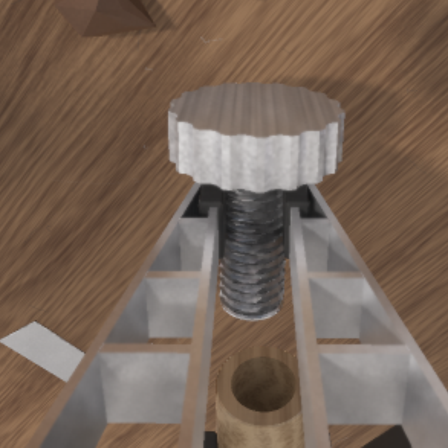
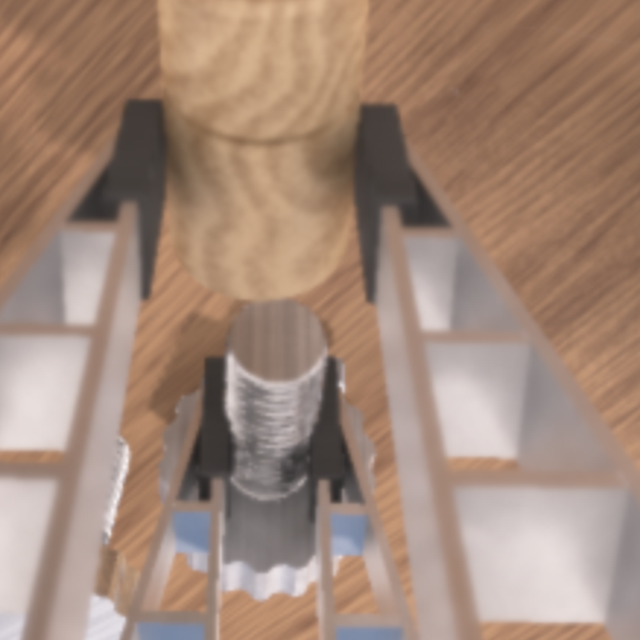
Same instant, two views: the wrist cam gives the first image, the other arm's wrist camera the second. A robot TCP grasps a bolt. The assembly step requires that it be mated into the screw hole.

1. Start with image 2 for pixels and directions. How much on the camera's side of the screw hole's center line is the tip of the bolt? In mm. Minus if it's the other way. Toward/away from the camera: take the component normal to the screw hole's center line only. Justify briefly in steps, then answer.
Image 2: tip at (276, 338), screw hole at (259, 230)
Image 1: tip at (251, 300), screw hole at (263, 383)
Let g be the gap along the axis, d the offset away from image 2's camera, and s the offset to the right in image 2
s ≈ 2.9 mm
In image 2 it looks 16.3 mm out along the axis: 0.67 g - 0.75 d + 0.01 s = 16.3
In image 1 it looks 17.7 mm out along the axis: 0.66 g + 0.75 d - 0.03 s = 17.7
Solving: g = 25.6 mm, d = 1.2 mm
Final answer: -1.2
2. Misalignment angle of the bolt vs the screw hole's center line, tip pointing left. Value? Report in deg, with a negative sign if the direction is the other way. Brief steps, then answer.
Tip at (276, 338)
30 mm back along its center line: (269, 433)
If it were straight, that would be at (273, 450)
The difference has a component of 3.9 px left
At about 5.89 px/mm, that's 3.9 / 5.89 = 0.7 mm
Its back end leans asin(0.7 / 30) = 1° that way, so its tip points right
Final answer: -1
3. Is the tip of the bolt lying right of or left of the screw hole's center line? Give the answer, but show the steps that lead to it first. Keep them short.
Tip at (276, 338), screw hole at (259, 230)
Gap along the axis ≈ 25.7 mm
Pushed straight in, it lands at (280, 224)
Its miss has a component of 21.1 px right
Scale that way ≈ 7.15 px/mm
Offset = 21.1 / 7.15 = 3.0 mm
Final answer: right
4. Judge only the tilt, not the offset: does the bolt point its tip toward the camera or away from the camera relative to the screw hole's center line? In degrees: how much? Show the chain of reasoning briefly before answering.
Tip at (276, 338)
30 mm back along its center line: (269, 433)
If it were straight, that would be at (273, 450)
The difference has a component of 15.7 px away from the camera
At about 5.41 px/mm, that's 15.7 / 5.41 = 2.9 mm
Its back end leans asin(2.9 / 30) = 6° that way, so its tip points toward the camera
Final answer: 6° toward
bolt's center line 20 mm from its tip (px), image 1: (253, 227)
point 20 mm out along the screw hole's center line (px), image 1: (263, 322)
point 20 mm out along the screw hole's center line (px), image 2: (257, 321)
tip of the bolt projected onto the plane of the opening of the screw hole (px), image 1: (251, 379)
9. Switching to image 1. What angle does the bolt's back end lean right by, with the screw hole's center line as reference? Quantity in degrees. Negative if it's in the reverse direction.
1
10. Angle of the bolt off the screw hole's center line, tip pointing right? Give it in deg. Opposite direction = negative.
-1
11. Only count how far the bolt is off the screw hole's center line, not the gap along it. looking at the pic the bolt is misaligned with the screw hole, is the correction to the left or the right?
to the right
